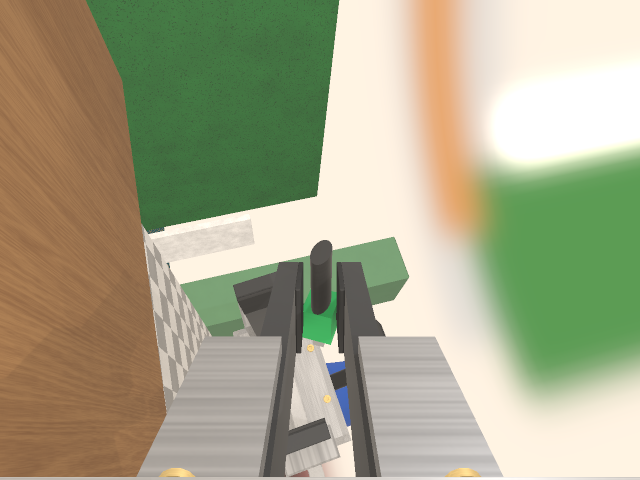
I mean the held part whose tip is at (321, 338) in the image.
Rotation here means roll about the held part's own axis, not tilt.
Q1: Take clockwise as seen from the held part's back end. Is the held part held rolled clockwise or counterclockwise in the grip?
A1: Clockwise
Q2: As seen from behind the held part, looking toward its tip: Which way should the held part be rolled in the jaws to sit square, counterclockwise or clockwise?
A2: Counterclockwise
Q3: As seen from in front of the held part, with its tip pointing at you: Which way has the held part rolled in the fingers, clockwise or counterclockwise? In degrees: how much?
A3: Counterclockwise, 18°
